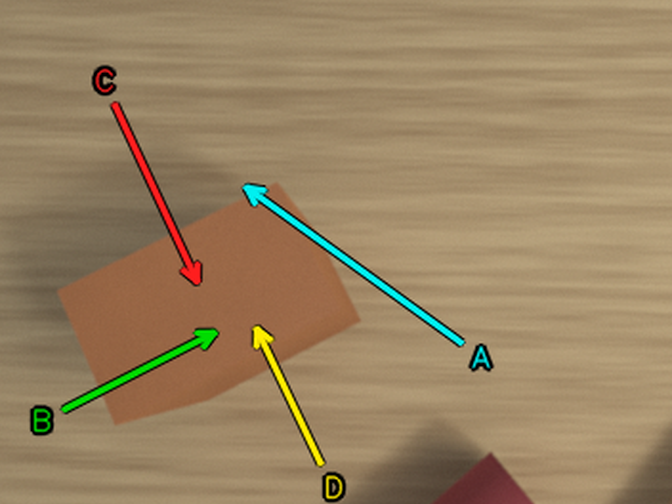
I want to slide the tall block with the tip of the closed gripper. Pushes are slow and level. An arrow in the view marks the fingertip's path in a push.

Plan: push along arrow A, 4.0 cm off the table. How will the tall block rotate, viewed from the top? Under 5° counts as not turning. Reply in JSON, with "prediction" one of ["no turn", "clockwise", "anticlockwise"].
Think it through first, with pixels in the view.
The push goes from (461, 342) to (246, 187).
In the view, it goes mostly left.
The center of mass is at (237, 308). Projected to the push's height, it's at (229, 307).
The push's line passes above the center of mass.
Pushing left, above the center of mass, turns it counterclockwise.
Answer: {"prediction": "anticlockwise"}
